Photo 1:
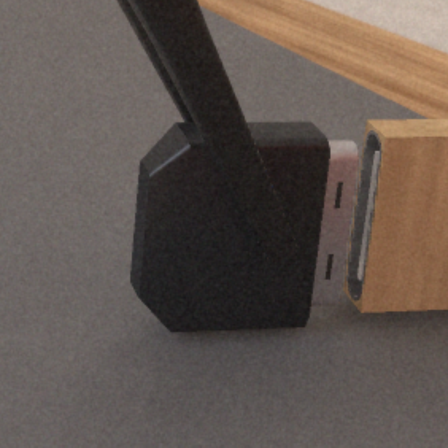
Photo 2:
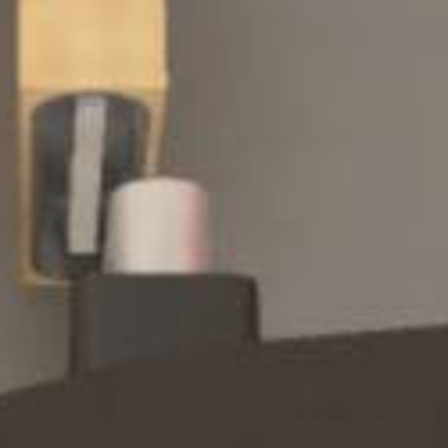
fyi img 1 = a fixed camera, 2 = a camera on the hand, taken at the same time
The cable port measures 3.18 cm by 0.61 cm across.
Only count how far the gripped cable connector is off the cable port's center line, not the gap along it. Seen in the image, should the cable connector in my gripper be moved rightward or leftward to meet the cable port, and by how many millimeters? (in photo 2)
Leftward, 4 mm

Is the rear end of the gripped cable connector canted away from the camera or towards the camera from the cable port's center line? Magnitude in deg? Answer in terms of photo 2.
0°

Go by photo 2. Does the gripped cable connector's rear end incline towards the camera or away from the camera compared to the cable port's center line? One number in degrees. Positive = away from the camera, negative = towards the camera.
0
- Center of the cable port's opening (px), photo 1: [363, 216]
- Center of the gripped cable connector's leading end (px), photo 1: [344, 224]
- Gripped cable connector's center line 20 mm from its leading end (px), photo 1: [236, 226]
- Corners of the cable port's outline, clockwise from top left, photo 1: [368, 130], [381, 142], [359, 301], [346, 286]
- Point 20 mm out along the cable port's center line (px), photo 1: [258, 219]
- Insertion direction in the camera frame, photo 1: [0.98, 0.00, 0.19]
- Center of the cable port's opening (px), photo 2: [86, 196]
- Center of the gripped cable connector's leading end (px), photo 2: [148, 269]
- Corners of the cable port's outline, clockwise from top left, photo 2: [41, 97], [142, 97], [123, 277], [39, 277]
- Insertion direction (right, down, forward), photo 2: [0.00, -0.92, 0.40]
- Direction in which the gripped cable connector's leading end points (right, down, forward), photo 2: [0.00, -0.92, 0.40]
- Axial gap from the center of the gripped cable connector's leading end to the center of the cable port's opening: 5 mm
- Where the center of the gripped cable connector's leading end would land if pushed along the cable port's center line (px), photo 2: [146, 193]
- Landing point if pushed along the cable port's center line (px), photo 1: [372, 223]

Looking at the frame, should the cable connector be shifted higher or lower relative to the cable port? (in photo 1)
Higher

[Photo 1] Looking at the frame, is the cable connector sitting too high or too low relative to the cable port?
Too low

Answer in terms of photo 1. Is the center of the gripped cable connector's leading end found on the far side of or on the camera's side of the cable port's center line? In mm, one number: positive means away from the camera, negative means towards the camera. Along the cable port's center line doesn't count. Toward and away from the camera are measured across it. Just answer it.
-4

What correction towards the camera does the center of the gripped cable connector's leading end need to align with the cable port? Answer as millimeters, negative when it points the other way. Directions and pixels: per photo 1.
-4
